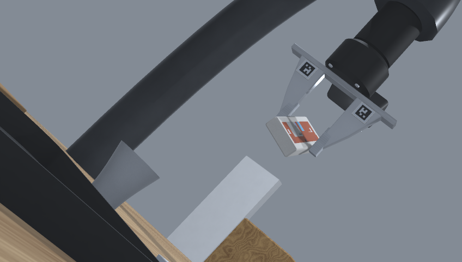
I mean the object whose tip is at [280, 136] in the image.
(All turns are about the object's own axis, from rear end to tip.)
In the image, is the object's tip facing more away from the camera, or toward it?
toward
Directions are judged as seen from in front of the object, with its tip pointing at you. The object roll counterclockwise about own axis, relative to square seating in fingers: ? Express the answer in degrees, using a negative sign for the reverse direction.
-19
